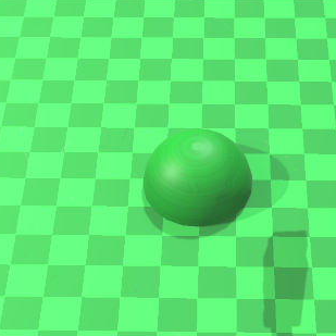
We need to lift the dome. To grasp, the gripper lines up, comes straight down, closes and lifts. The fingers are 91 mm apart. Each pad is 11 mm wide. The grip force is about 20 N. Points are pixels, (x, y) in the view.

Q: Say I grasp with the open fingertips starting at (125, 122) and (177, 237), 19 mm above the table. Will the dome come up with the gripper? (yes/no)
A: no
